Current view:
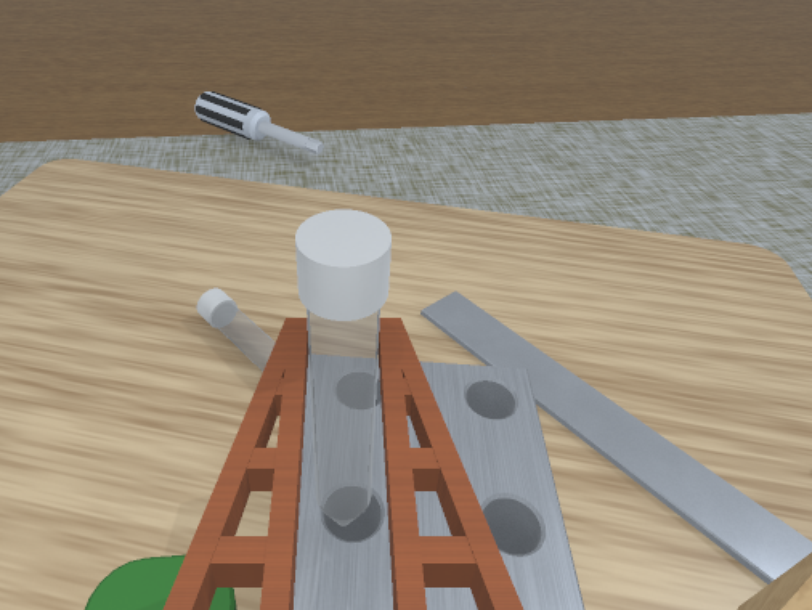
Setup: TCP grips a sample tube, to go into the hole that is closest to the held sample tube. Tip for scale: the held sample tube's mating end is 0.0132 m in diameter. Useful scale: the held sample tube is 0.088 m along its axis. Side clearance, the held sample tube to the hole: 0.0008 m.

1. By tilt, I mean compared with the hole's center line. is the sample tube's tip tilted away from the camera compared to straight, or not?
yes

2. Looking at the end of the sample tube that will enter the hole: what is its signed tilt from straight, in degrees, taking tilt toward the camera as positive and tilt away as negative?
-2°

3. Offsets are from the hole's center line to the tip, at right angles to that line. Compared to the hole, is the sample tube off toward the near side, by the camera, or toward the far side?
Toward the near side, 4 mm.

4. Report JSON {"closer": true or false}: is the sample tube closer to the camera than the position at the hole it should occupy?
{"closer": true}

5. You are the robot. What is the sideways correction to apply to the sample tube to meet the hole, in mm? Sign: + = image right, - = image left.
+2 mm

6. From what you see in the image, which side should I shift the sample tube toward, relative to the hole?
The right

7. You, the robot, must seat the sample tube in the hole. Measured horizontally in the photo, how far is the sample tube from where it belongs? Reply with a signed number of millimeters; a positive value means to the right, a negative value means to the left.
-2 mm
